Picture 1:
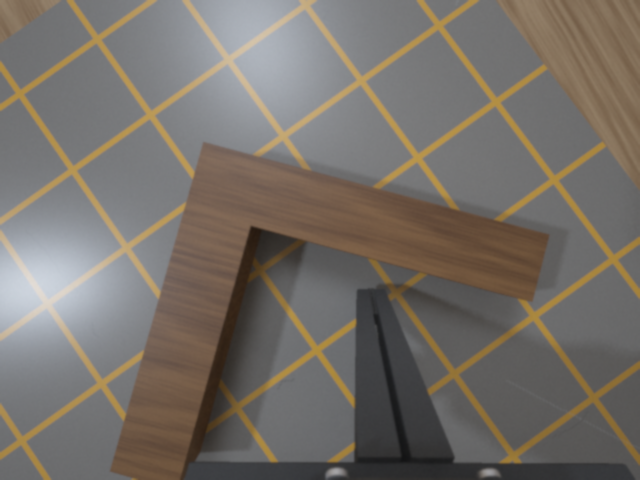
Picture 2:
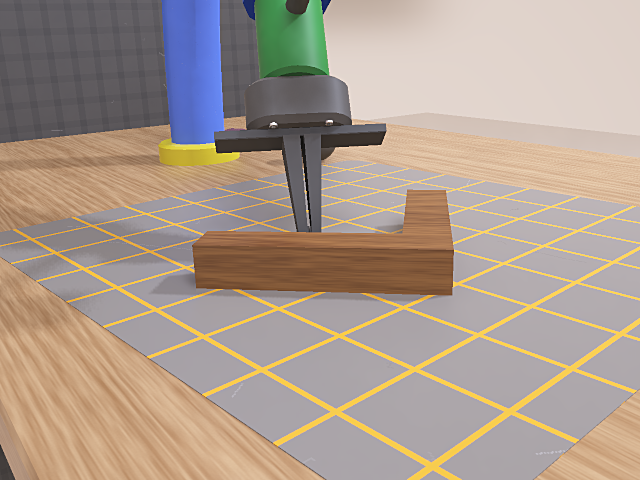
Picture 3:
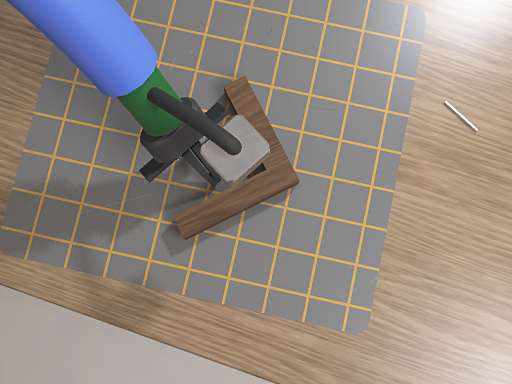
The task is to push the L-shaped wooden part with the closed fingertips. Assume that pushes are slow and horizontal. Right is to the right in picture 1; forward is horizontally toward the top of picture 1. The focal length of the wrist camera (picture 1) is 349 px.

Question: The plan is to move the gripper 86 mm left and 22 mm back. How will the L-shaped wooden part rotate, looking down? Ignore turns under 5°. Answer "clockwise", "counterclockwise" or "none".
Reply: clockwise

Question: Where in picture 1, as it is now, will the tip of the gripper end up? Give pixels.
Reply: (172, 345)

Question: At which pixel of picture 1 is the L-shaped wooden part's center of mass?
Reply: (289, 273)
